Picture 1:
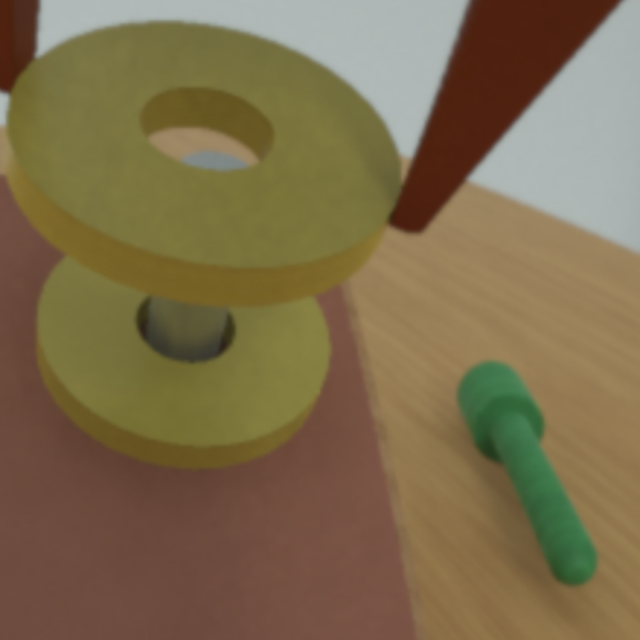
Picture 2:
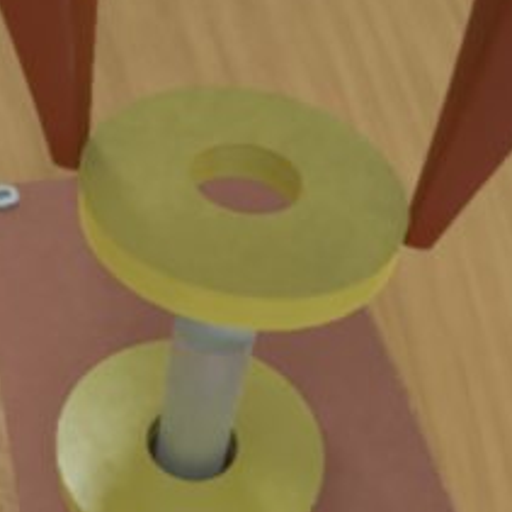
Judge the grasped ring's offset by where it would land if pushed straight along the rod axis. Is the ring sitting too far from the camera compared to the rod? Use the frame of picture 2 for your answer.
Yes
